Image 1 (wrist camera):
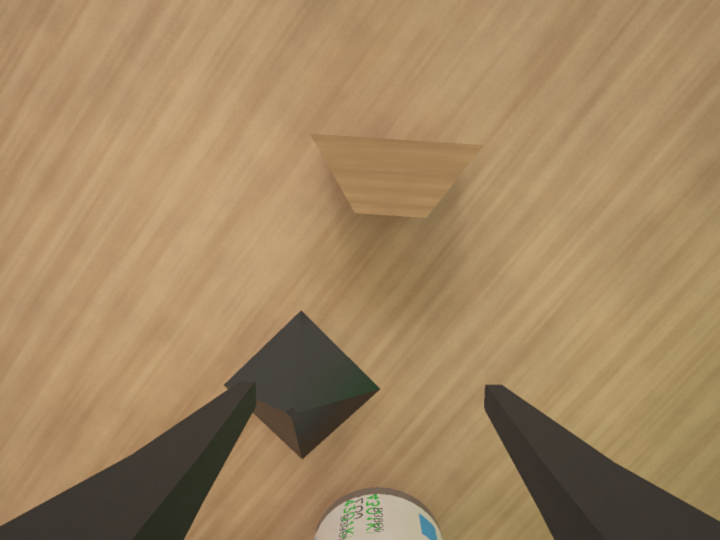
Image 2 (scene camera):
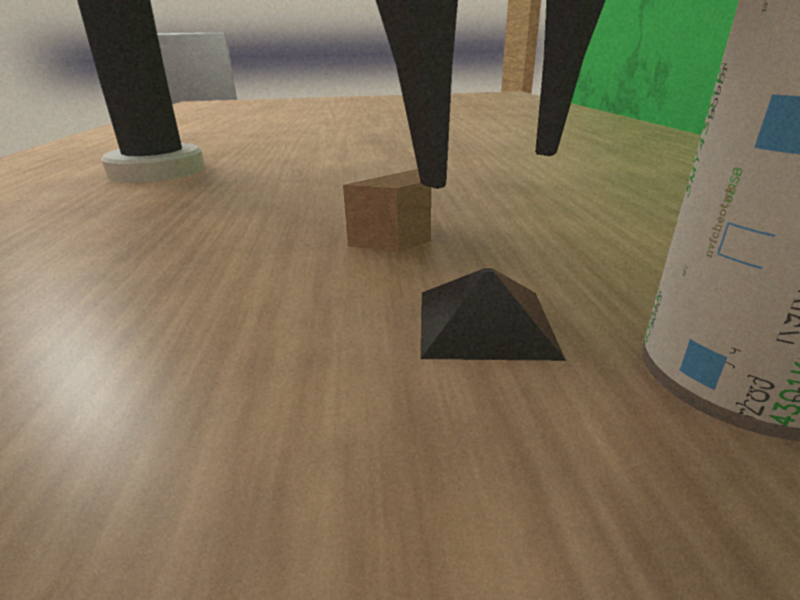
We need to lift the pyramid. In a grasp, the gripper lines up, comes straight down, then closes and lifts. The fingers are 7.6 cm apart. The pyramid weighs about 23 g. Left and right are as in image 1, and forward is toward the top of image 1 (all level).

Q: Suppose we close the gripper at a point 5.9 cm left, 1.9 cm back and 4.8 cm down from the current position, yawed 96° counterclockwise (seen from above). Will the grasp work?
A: No
